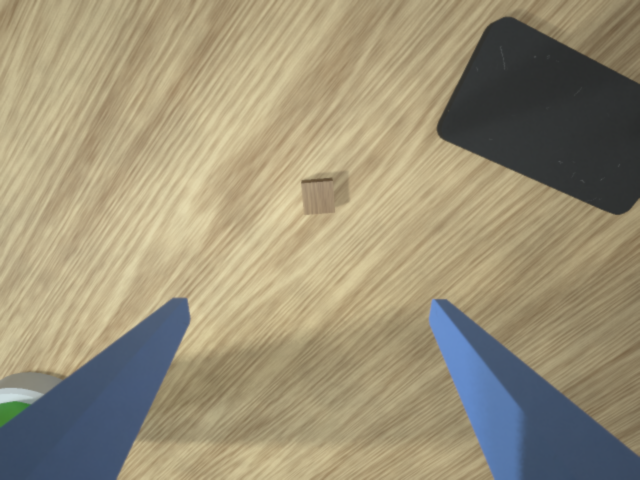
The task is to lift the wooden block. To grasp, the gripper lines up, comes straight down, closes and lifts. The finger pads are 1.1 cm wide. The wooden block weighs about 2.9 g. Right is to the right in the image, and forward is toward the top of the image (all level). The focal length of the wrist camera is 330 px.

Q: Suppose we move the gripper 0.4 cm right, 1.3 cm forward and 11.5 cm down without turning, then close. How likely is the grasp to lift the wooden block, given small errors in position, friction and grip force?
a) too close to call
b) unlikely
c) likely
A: c

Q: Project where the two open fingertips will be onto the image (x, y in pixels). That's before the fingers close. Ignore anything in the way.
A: (253, 193) and (384, 194)
